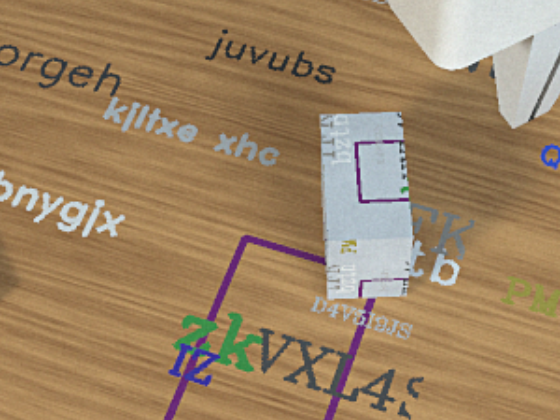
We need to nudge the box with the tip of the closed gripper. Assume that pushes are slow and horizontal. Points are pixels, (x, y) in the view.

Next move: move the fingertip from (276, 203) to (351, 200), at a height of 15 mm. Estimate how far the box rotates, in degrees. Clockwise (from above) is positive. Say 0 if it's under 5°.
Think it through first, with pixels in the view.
In the view, it goes mostly right.
The center of mass is at (364, 206). Projected to the push's height, it's at (363, 220).
The push's line passes above the center of mass.
Pushing right, above the center of mass, turns it clockwise.
Answer: 36
